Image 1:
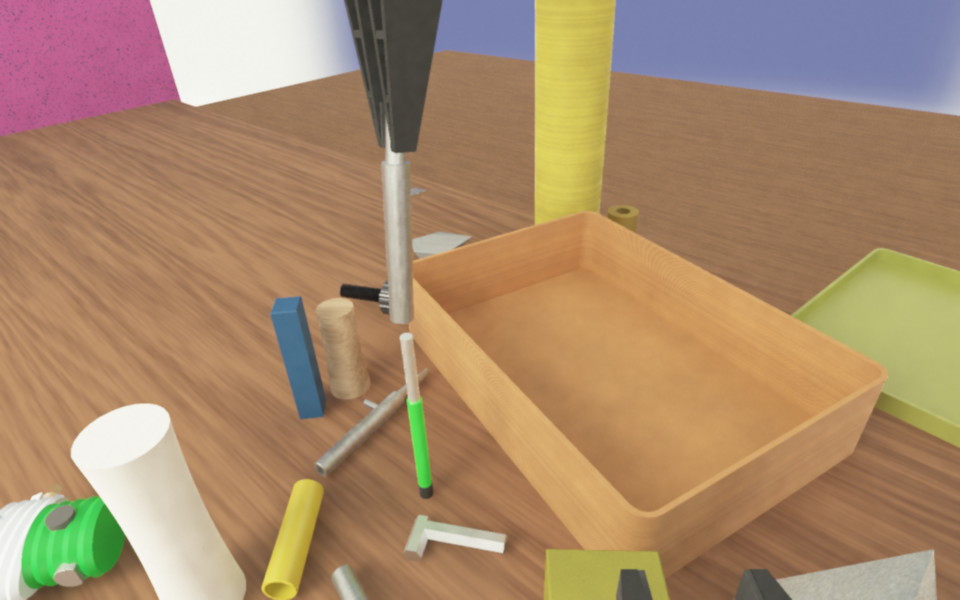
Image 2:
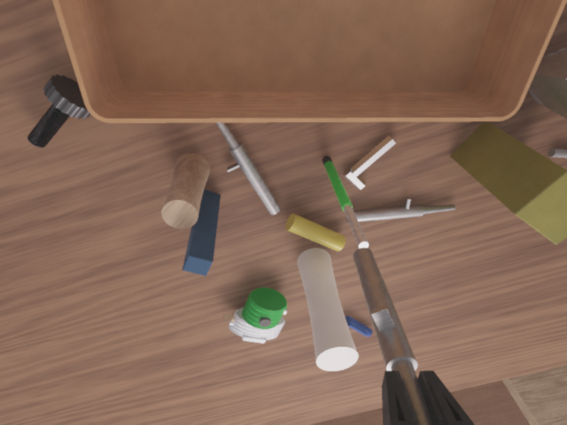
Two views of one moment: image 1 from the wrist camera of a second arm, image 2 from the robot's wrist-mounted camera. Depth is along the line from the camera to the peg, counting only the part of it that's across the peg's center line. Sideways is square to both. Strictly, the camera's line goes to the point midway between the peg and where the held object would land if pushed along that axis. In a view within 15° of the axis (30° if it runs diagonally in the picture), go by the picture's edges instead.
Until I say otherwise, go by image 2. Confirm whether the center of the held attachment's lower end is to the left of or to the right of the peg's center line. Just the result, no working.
left

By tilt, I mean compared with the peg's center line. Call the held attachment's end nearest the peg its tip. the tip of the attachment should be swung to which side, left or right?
left

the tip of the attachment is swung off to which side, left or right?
right

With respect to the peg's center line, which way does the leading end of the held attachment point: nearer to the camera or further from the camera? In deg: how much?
further, 8.4°

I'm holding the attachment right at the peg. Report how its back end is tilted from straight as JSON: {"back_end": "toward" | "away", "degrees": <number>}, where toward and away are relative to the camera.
{"back_end": "toward", "degrees": 8.4}

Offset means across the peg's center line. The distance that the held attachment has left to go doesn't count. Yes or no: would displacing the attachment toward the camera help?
No

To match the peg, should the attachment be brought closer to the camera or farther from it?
Farther
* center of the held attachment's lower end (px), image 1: (402, 318)
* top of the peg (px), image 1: (406, 336)
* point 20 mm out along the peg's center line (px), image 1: (401, 299)
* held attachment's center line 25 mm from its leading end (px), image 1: (399, 266)
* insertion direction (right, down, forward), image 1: [0.03, 0.84, 0.54]
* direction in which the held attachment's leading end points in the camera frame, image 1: [-0.02, 0.91, 0.42]
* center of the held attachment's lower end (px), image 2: (362, 255)
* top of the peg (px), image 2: (363, 245)
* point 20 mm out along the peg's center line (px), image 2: (374, 271)
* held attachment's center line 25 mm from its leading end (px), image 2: (373, 285)
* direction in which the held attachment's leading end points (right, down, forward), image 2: [0.00, -0.48, 0.88]
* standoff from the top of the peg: 8 mm
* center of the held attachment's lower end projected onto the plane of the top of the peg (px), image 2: (358, 245)
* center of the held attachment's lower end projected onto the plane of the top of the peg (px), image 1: (404, 333)

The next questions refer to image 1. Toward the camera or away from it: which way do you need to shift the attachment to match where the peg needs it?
Toward

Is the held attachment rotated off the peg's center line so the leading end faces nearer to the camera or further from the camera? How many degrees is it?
nearer, 7.3°
